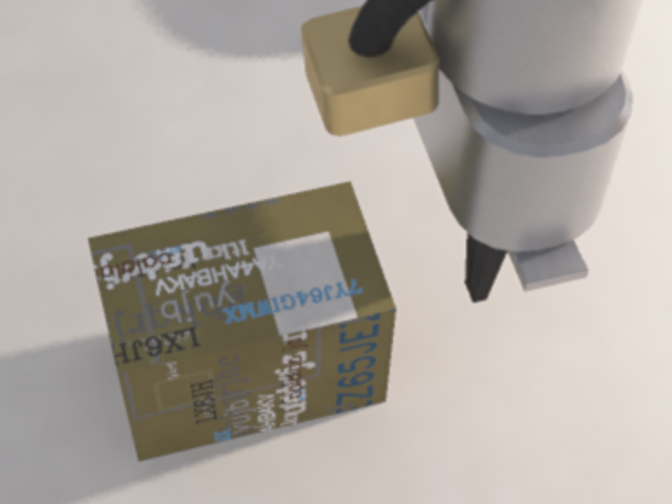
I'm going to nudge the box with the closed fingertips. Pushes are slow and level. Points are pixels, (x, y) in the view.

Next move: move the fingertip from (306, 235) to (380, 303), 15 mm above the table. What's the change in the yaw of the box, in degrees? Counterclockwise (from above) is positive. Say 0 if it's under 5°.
-26
